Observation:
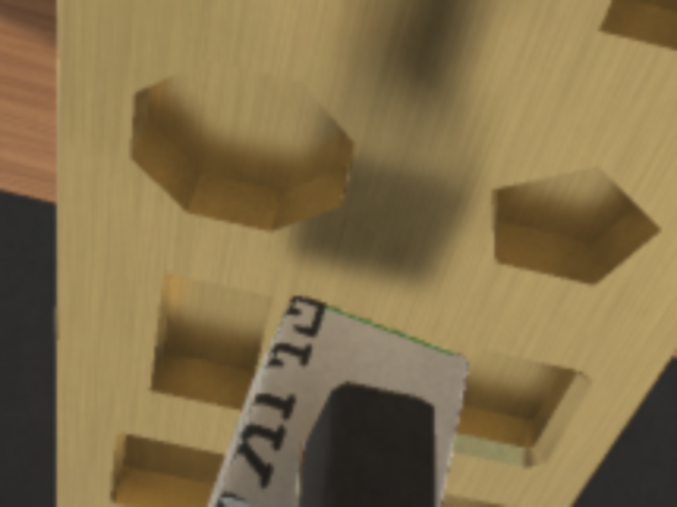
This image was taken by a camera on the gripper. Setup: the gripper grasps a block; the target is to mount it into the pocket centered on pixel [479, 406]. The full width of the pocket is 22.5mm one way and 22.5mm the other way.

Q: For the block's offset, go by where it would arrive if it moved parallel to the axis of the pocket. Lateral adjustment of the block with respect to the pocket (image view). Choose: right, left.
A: Right
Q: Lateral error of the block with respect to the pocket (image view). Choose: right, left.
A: Left
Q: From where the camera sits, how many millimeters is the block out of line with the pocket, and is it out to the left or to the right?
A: 16 mm, to the left
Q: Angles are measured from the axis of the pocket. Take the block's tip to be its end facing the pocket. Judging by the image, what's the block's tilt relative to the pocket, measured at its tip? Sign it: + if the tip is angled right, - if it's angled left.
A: 5.6°
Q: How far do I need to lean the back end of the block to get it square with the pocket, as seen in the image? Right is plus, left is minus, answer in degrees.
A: 5.6°
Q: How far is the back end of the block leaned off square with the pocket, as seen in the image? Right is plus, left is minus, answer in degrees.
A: -5.6°
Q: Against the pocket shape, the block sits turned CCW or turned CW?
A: CW
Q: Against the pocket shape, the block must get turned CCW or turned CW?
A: CCW
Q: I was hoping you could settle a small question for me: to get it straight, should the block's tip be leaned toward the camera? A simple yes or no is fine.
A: No
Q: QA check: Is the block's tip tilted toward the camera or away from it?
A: The tip is tilted 2.1° toward the camera.
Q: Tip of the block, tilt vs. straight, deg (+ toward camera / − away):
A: 2.1°
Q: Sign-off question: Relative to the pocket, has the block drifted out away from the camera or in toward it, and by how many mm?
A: In toward the camera, 23 mm
